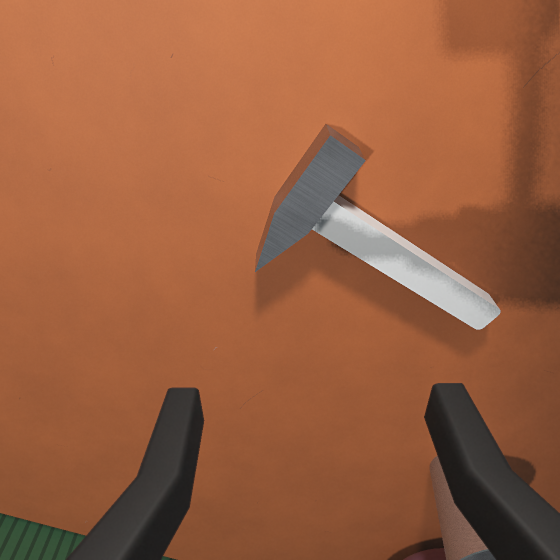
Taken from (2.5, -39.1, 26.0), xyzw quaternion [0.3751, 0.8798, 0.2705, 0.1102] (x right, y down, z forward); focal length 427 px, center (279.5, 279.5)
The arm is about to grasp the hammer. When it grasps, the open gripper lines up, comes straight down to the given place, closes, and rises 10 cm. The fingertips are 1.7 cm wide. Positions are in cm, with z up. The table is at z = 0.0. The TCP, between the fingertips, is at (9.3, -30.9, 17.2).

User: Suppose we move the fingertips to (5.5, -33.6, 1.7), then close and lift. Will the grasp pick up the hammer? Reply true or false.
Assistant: false

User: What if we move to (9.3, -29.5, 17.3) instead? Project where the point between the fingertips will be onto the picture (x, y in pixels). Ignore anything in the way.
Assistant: (344, 427)

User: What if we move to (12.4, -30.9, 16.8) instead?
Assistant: (247, 438)
